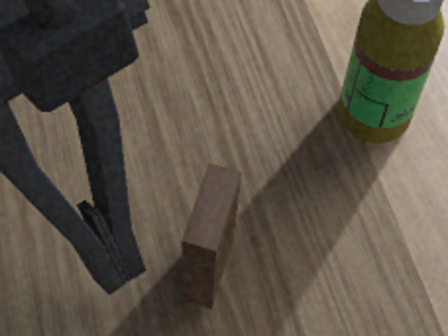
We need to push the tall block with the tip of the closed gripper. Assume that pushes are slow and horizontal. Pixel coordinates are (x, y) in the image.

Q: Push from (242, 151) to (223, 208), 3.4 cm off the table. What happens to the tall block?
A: It slides along with almost no turn.
